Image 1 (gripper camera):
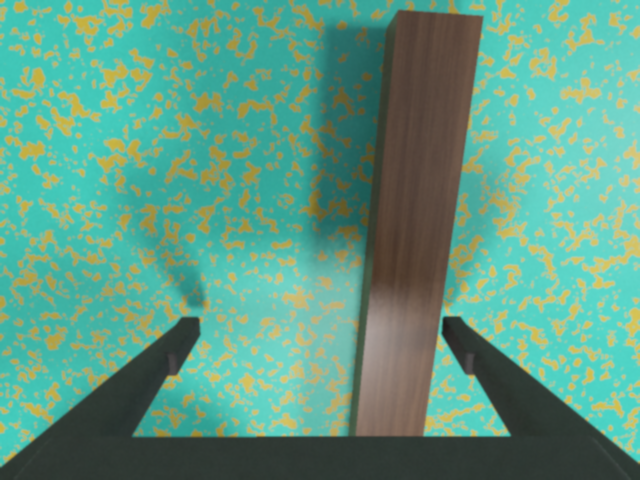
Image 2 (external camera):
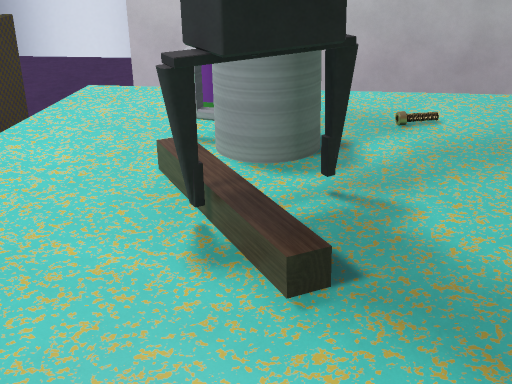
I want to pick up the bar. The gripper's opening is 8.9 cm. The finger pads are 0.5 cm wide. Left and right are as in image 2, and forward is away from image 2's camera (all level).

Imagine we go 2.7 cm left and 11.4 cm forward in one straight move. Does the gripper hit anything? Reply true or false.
true
